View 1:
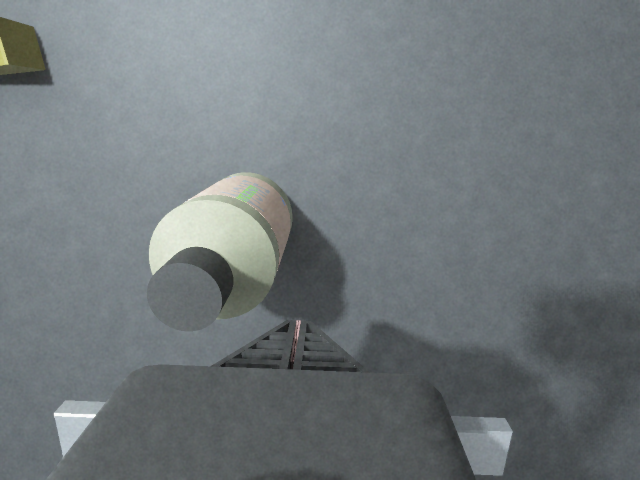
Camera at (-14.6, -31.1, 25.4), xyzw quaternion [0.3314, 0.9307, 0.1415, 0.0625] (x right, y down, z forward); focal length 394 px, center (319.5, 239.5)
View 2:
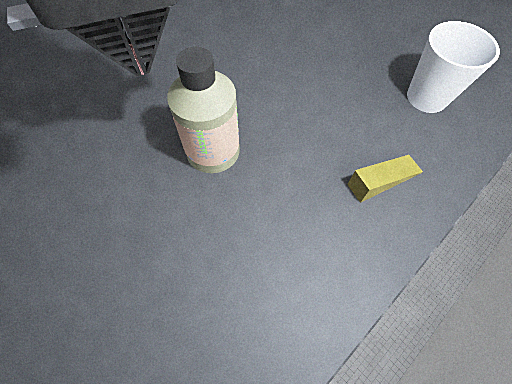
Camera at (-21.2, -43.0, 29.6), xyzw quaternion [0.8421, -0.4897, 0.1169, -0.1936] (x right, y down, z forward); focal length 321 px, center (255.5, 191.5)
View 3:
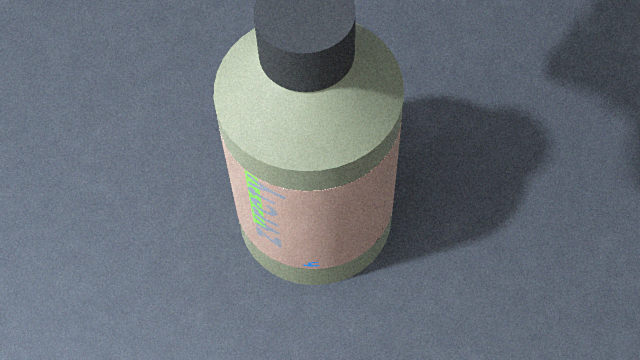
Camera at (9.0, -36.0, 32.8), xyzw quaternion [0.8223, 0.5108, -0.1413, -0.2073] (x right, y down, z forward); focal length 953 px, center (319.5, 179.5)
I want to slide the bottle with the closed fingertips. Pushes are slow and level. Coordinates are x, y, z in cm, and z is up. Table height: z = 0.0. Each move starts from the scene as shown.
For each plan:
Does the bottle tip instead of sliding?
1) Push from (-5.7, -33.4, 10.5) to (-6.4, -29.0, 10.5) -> Yes.
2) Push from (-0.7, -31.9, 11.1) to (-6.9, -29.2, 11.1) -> Yes.
